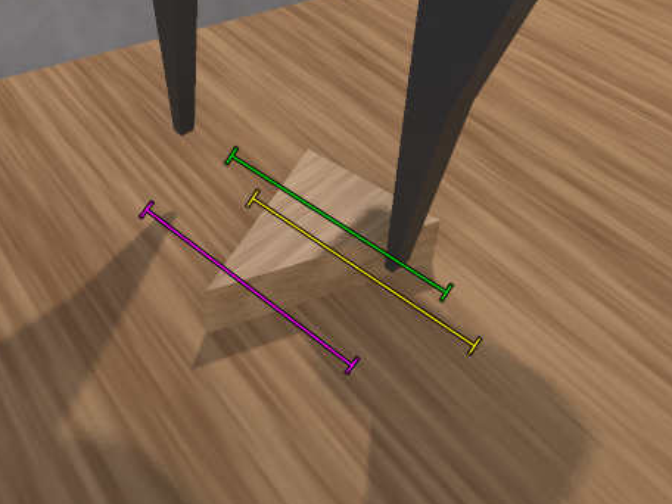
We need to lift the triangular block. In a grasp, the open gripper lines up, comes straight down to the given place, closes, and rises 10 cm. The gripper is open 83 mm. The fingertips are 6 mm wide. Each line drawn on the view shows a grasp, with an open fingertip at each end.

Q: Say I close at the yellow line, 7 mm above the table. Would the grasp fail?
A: No.
